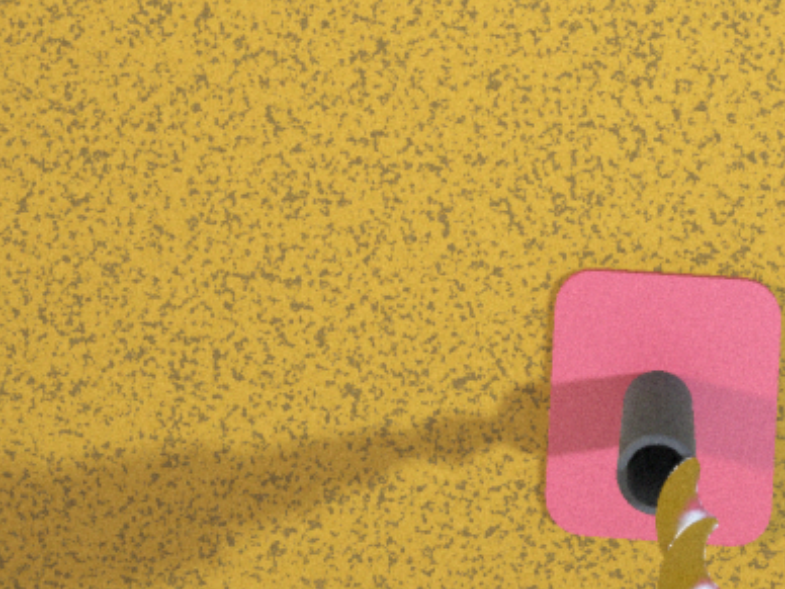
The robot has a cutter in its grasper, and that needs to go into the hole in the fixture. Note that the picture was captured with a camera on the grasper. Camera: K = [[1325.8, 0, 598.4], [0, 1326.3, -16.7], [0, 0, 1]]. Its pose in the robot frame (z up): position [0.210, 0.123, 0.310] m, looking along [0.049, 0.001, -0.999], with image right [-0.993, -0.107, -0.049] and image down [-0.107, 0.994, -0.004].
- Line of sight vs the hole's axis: 20°

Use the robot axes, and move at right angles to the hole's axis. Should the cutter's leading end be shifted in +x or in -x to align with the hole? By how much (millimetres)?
5.4 mm +x
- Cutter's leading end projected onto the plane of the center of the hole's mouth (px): (684, 481)
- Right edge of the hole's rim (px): (688, 475)

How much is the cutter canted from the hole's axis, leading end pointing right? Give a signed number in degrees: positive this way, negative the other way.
-1

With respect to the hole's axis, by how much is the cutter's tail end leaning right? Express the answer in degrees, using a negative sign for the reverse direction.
+1

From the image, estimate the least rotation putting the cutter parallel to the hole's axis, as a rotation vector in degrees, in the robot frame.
[1, 1, 0]

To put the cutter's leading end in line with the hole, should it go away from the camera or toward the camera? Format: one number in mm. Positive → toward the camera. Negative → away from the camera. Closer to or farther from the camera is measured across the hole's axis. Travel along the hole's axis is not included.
+1.1

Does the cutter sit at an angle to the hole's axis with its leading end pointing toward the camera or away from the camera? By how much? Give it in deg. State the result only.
1° toward

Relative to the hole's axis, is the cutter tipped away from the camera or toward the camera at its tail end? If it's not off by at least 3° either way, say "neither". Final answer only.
neither

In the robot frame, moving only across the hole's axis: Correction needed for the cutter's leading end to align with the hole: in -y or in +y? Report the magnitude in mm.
0.5 mm -y
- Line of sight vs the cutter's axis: 22°
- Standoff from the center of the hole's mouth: 1.3 mm

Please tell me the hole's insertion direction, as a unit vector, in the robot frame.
[0.00, 0.00, -1.00]
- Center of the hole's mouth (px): (657, 475)
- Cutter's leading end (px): (684, 483)
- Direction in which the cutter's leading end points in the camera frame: [0.04, -0.02, 1.00]
